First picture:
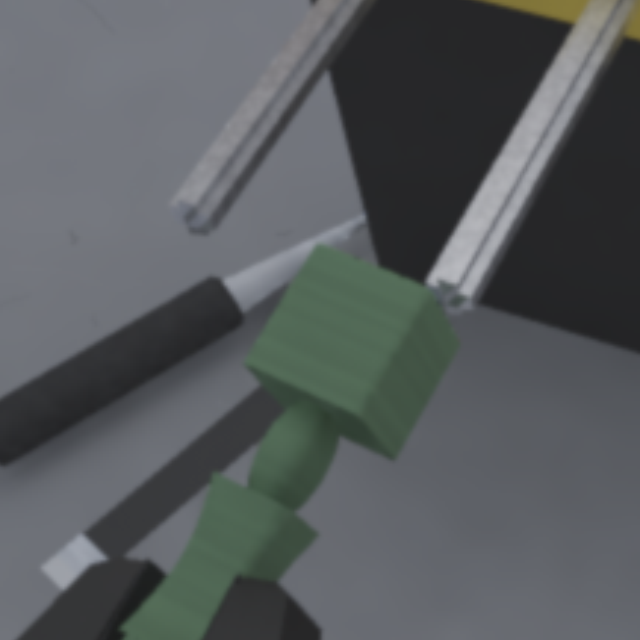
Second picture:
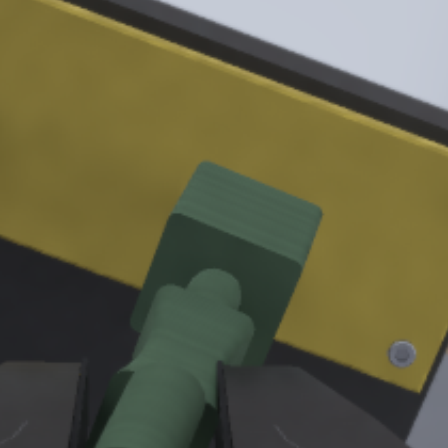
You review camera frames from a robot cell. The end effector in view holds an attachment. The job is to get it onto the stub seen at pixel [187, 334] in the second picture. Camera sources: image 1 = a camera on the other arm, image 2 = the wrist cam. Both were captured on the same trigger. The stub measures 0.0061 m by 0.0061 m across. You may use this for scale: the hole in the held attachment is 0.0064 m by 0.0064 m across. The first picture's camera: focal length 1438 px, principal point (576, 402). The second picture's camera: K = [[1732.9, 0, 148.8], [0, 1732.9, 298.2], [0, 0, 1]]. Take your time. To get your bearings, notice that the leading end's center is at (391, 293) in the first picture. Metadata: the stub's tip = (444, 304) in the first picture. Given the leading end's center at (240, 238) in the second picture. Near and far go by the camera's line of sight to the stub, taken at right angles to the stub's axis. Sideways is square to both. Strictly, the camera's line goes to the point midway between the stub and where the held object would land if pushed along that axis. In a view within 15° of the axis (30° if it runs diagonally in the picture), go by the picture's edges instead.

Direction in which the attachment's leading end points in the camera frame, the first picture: [0.46, -0.85, 0.26]
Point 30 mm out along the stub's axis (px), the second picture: (180, 415)
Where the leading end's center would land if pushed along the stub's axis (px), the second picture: (240, 217)
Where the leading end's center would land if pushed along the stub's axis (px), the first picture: (433, 222)
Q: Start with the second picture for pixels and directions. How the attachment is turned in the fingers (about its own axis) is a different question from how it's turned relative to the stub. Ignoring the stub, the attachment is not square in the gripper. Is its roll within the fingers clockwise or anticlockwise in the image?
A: Clockwise
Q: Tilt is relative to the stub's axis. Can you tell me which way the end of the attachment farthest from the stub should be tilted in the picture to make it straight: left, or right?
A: Right
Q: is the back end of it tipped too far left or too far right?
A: left
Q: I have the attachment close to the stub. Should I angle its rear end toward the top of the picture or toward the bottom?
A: Top
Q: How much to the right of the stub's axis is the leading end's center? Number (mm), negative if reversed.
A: 6.2
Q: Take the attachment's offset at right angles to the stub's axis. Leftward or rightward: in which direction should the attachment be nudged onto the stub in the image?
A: Leftward
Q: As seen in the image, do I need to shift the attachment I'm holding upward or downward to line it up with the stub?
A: downward
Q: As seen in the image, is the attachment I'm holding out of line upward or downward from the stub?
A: upward
